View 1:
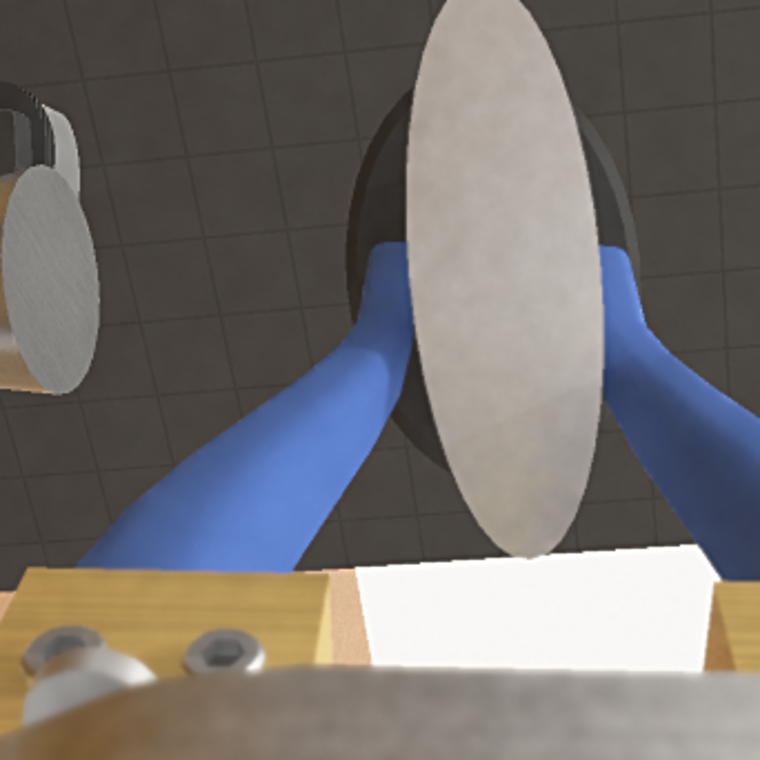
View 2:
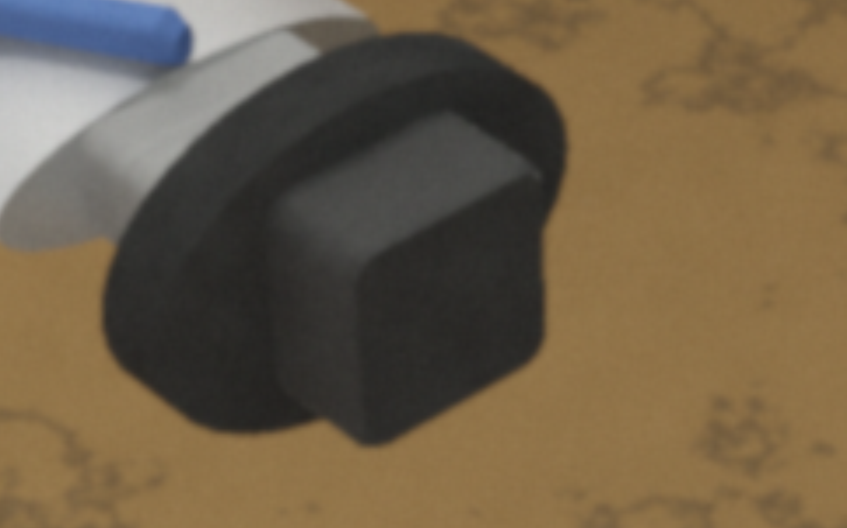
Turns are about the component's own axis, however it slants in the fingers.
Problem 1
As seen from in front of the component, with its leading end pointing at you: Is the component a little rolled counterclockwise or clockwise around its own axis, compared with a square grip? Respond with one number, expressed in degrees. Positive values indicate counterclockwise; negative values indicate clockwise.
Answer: -6.2
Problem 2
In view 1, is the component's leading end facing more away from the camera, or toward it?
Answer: away
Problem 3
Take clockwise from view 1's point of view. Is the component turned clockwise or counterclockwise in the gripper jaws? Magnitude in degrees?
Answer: counterclockwise, 6.2 degrees
